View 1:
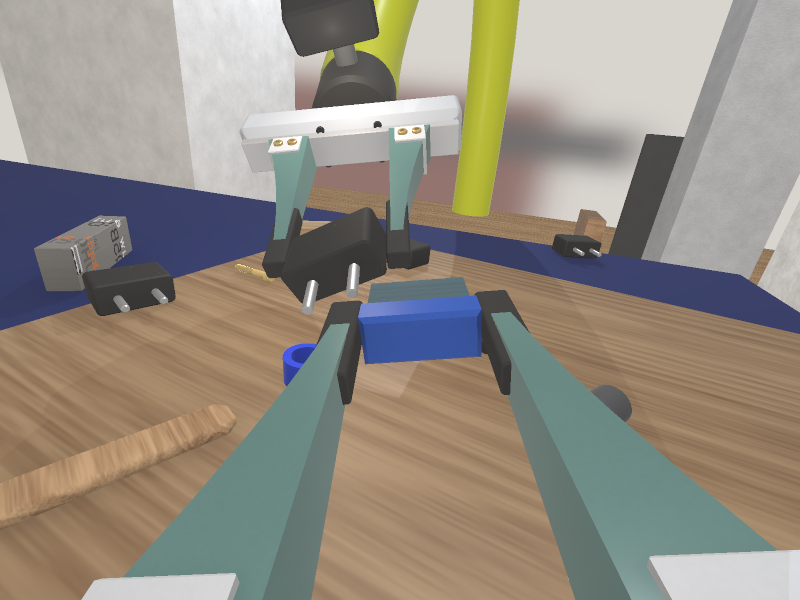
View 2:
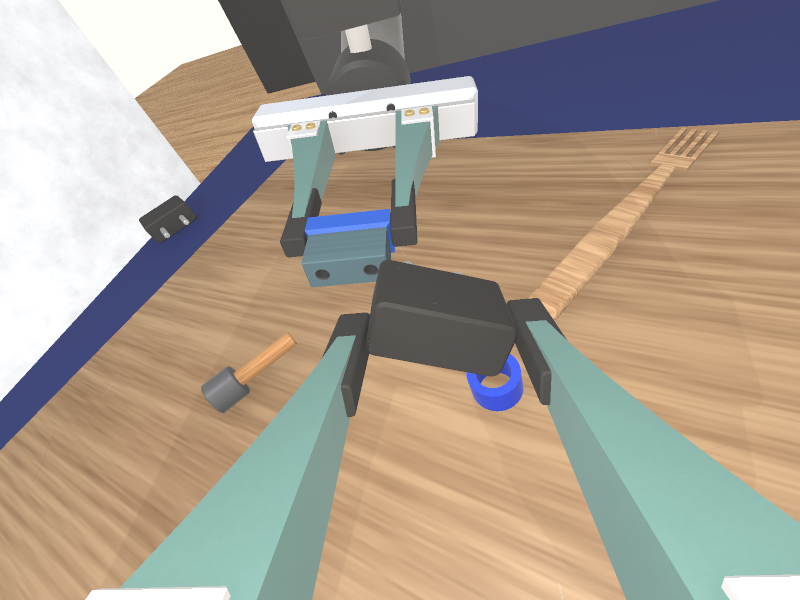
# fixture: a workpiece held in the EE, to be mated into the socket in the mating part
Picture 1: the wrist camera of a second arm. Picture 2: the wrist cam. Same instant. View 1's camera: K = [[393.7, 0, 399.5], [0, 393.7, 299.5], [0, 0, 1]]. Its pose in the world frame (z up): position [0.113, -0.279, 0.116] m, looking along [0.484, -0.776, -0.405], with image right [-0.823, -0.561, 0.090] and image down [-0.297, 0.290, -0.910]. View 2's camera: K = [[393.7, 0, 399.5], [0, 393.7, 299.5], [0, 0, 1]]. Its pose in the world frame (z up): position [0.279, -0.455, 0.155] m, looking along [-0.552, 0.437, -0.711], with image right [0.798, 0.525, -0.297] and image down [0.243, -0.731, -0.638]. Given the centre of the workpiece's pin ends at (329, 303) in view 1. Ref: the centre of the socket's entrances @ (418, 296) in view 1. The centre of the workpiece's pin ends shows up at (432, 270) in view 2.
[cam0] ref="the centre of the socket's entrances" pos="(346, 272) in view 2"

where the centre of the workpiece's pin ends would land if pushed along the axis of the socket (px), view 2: (431, 266)
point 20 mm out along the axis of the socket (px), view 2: (341, 311)
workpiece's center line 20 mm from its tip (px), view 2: (435, 298)
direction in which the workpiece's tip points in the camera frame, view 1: [0.03, 0.65, -0.76]
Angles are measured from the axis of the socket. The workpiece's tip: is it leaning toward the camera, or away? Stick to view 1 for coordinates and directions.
away
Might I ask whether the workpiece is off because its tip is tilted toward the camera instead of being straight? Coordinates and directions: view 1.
No
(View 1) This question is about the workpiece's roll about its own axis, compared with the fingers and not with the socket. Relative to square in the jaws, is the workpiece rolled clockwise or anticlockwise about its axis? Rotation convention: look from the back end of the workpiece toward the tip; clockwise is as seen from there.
clockwise
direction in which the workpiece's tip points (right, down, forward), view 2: [0.01, -0.52, 0.86]
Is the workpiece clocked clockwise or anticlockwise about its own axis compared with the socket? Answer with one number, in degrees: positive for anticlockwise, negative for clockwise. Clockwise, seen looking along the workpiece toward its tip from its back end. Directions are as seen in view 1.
-20
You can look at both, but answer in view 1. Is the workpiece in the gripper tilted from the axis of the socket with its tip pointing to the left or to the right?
right
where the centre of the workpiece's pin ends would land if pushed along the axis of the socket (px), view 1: (327, 305)
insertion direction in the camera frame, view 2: [0.00, -0.72, 0.69]
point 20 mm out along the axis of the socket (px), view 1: (416, 275)
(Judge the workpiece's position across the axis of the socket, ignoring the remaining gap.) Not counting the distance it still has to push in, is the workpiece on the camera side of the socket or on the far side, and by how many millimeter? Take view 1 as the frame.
On the far side, 10 mm.
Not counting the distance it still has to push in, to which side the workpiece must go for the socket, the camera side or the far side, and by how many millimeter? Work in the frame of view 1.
To the camera side, 10 mm.
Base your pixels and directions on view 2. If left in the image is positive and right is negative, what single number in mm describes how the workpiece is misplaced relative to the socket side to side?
-32 mm
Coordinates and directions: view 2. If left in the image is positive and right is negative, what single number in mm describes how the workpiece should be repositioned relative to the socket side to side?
+32 mm
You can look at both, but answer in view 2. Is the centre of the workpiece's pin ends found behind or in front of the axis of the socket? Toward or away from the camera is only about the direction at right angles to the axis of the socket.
in front
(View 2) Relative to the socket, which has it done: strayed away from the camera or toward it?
toward
